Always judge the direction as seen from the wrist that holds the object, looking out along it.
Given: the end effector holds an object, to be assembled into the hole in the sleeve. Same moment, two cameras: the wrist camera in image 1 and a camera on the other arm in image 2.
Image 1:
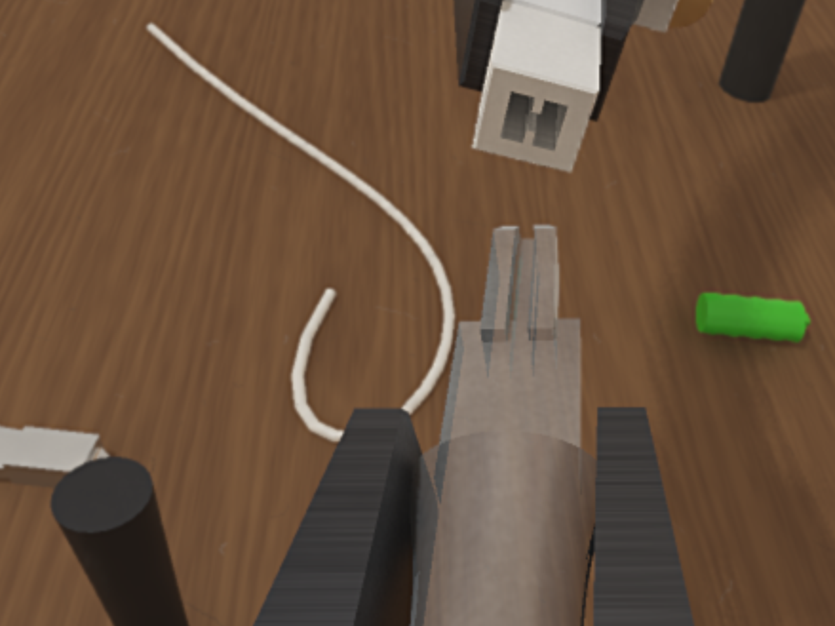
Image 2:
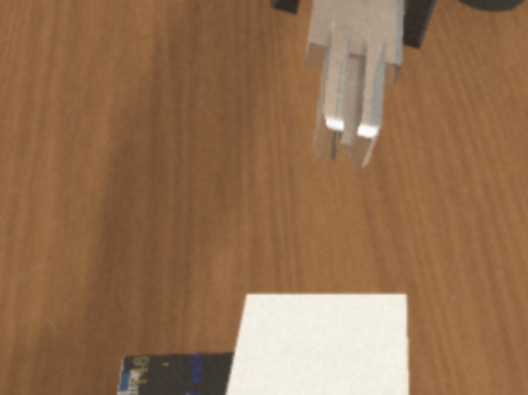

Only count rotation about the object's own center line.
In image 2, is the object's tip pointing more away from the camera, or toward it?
toward
